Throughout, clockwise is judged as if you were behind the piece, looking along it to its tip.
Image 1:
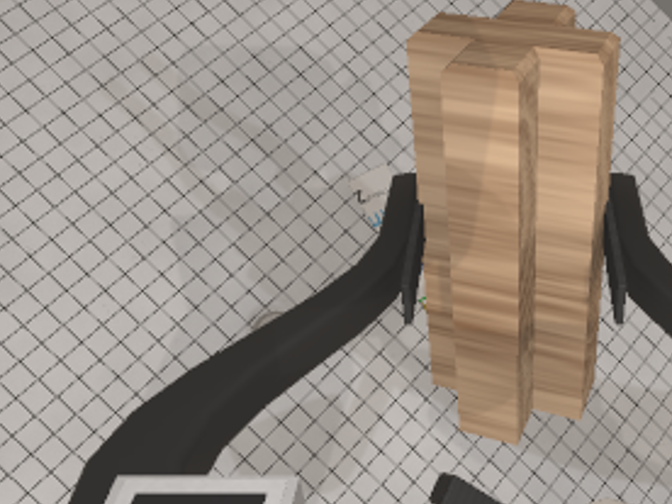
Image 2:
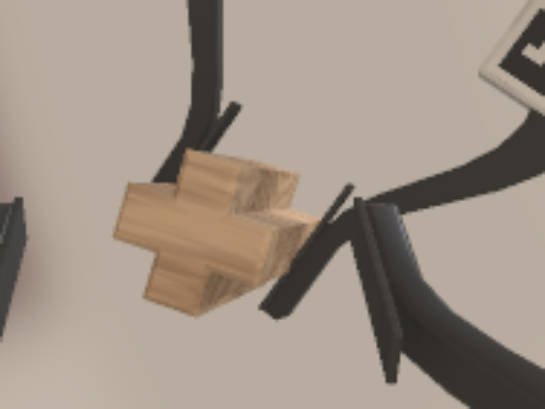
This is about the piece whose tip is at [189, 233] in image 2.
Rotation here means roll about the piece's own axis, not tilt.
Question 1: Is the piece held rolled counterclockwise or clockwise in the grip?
clockwise
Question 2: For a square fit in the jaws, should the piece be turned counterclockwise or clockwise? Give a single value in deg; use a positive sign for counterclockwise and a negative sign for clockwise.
18
